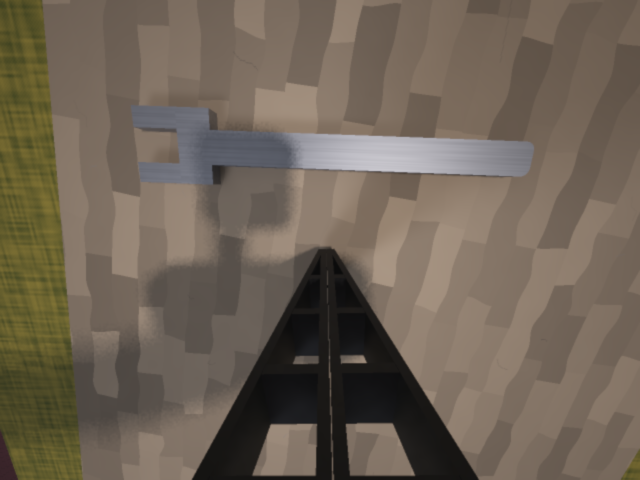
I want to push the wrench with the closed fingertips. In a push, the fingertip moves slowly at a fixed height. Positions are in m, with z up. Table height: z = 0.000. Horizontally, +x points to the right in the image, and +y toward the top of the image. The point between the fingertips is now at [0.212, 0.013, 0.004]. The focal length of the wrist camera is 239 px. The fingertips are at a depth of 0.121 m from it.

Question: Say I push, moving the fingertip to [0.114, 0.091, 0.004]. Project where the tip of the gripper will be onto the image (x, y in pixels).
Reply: [105, 93]

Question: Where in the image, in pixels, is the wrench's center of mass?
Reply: [314, 152]

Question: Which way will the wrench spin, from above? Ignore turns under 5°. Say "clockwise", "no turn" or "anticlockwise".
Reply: clockwise
